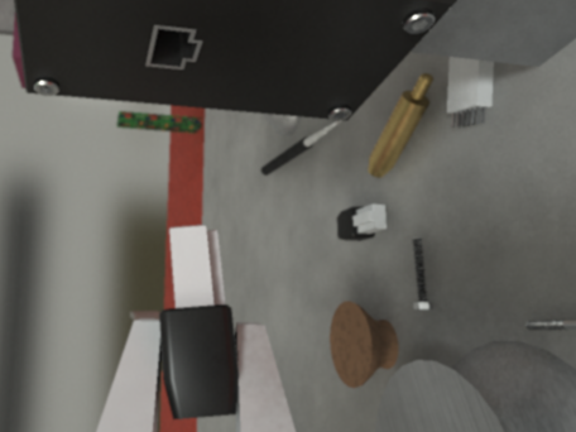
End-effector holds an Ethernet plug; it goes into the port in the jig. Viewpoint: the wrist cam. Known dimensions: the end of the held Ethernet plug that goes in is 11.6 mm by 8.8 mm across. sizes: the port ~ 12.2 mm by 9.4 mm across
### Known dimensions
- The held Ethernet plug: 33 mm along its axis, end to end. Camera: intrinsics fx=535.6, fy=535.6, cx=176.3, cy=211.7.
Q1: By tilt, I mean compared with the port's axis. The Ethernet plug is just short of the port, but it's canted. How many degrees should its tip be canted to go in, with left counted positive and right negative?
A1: -3.3°

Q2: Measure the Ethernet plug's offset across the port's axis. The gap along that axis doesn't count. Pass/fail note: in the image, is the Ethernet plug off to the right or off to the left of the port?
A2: Off to the right

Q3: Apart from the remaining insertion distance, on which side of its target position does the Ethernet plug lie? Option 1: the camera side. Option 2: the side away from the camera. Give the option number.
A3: 1

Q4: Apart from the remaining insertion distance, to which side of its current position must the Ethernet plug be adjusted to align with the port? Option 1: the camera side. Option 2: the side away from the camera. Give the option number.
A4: 2

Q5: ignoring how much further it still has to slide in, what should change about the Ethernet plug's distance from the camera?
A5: make it farther

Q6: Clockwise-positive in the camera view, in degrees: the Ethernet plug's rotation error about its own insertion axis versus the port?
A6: -12.5°

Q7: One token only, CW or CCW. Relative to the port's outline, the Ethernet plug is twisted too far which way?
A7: CCW

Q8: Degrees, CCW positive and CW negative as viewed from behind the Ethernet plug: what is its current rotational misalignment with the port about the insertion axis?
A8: 12.5°
